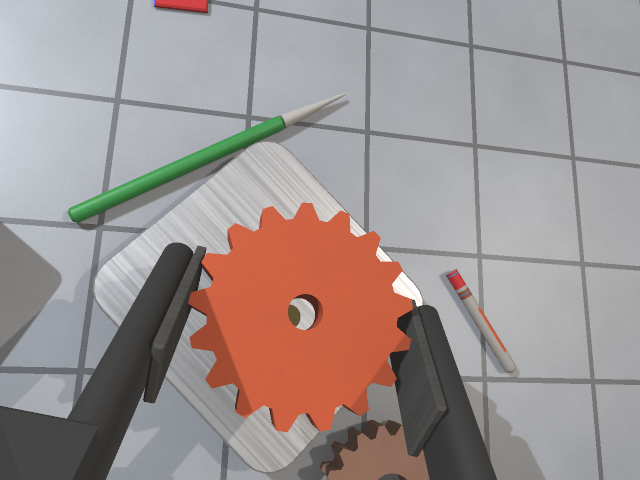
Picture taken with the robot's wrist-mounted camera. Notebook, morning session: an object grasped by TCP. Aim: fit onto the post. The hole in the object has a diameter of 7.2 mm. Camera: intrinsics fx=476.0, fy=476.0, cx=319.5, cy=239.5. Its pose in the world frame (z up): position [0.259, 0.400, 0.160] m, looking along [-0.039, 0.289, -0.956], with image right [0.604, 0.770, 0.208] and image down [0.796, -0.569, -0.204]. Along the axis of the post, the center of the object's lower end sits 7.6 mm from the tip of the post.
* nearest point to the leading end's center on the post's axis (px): (293, 314)
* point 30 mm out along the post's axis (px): (313, 308)

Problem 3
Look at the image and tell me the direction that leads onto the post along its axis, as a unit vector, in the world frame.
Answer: [0.00, 0.00, -1.00]

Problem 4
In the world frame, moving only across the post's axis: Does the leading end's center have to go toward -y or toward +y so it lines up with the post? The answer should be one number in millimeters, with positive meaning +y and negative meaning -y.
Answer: -1.0
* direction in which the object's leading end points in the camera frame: [-0.20, 0.22, 0.96]
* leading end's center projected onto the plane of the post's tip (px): (293, 316)
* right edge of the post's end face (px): (300, 316)

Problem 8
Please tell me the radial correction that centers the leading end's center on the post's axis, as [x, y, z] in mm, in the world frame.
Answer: [-0.7, -1.0, 0.0]
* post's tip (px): (288, 316)
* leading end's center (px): (298, 314)
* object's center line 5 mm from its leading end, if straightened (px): (302, 313)

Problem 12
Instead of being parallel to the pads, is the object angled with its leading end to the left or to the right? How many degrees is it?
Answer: 0.0 degrees
